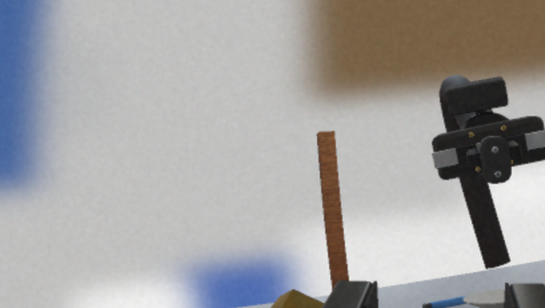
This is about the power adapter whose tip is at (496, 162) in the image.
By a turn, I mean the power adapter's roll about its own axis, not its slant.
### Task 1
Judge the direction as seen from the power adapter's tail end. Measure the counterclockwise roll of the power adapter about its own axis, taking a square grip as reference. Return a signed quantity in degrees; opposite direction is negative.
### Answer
+5
